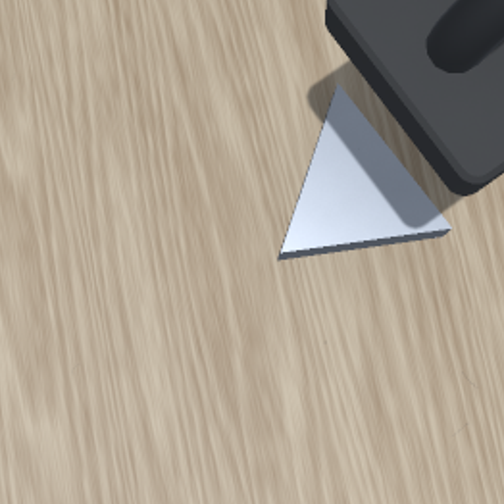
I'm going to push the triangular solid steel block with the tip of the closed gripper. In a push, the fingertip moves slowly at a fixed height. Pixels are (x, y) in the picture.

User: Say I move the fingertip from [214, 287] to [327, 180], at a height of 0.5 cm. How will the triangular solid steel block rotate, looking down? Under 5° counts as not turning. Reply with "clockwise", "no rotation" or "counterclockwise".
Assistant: no rotation
